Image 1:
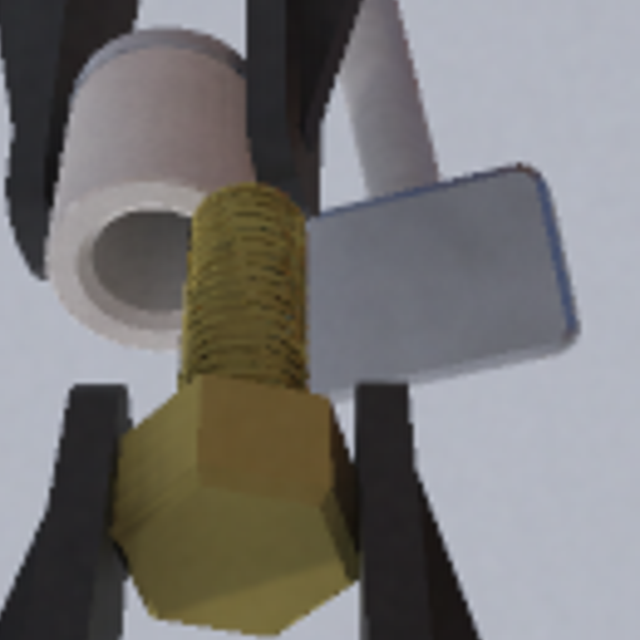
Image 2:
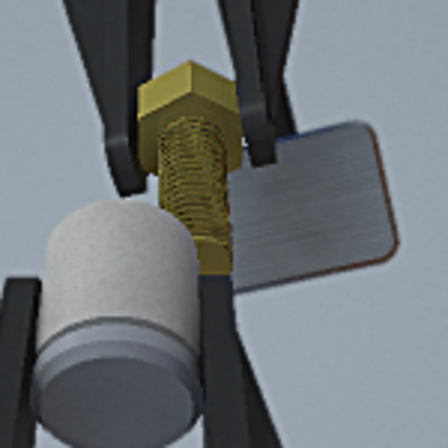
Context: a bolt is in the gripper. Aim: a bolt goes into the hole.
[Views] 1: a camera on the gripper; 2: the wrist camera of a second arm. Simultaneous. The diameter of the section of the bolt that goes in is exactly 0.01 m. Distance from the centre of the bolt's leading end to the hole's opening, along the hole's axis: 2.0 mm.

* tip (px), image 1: x=248, y=228
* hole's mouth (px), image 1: x=156, y=270
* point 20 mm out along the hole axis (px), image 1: x=140, y=428
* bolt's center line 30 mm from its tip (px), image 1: x=239, y=483
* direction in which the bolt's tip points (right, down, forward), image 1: [0.00, -0.69, 0.72]
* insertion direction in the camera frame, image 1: [0.00, -0.69, 0.72]
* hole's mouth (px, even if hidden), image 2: x=121, y=257
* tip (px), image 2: x=195, y=266
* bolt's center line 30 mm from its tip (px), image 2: x=190, y=135
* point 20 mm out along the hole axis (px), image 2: x=125, y=164
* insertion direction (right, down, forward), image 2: [0.00, 0.68, -0.73]
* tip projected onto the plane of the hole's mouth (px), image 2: x=196, y=277
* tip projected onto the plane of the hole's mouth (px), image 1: x=249, y=214
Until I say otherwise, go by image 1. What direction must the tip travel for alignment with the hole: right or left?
left
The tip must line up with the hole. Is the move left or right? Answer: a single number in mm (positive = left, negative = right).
7.5
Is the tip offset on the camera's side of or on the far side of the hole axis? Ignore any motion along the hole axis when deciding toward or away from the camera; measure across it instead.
camera's side
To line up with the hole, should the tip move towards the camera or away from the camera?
away
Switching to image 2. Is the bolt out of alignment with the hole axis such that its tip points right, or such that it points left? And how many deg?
0°
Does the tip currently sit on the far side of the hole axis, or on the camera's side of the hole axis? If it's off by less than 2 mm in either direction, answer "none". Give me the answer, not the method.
far side
